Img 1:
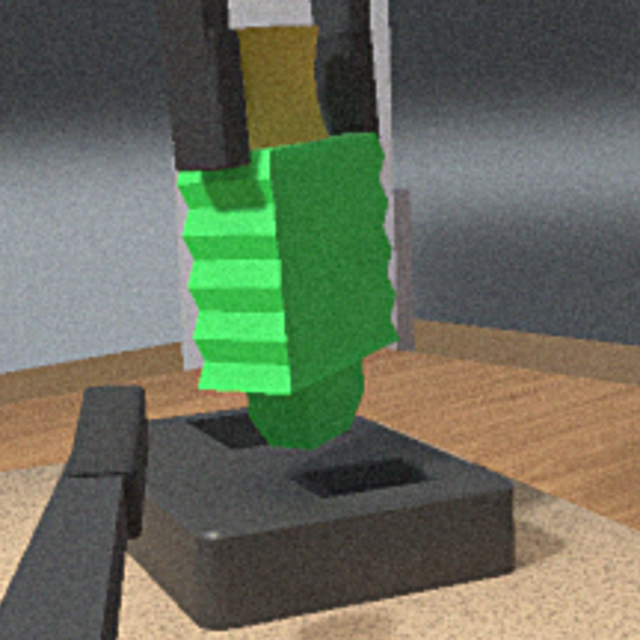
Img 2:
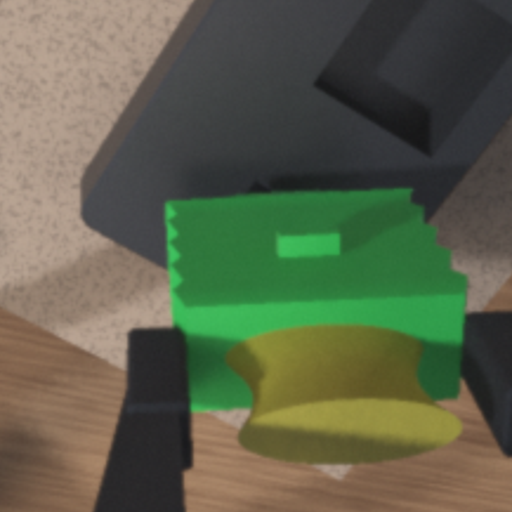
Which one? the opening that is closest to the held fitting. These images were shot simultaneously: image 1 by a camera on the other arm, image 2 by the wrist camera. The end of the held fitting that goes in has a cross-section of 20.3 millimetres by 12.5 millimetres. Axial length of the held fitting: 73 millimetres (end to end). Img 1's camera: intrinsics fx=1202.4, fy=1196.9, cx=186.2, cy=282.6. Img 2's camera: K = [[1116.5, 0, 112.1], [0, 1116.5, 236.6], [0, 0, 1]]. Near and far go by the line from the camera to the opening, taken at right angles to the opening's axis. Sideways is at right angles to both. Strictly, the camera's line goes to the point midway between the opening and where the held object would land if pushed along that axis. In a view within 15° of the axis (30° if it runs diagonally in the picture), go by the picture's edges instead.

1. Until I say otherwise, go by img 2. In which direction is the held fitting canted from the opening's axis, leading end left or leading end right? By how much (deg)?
2° right
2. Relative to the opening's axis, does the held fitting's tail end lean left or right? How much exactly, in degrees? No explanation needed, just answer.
2° left
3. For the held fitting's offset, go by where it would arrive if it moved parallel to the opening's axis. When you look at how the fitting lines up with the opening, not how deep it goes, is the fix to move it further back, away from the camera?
Yes
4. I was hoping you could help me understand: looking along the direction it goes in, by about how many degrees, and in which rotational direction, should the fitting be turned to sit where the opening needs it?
35° clockwise
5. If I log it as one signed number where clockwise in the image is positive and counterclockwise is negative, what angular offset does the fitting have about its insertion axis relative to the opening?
-35°
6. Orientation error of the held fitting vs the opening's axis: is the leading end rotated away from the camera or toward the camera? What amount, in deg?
3° away
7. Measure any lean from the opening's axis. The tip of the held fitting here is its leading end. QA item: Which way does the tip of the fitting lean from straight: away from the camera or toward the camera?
The tip leans 3° away from the camera.
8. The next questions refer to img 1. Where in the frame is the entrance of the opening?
x=363, y=476
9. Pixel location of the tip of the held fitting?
x=311, y=437
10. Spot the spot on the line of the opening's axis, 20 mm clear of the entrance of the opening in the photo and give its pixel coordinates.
x=360, y=366
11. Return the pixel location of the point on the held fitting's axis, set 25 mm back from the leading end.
x=298, y=300
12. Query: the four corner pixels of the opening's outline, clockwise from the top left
x=285, y=474, x=399, y=457, x=443, y=478, x=323, y=497
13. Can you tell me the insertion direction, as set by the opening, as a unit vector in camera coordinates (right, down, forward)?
[0.05, 0.99, 0.12]
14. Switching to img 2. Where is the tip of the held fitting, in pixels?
x=278, y=214
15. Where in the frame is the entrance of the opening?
x=284, y=243
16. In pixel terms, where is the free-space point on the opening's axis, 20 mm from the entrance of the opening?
x=303, y=291
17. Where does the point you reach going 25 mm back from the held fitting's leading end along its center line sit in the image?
x=296, y=271
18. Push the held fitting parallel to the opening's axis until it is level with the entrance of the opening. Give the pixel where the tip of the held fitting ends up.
x=272, y=200
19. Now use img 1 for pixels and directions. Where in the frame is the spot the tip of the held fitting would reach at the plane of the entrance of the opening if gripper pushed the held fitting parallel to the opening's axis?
x=312, y=473
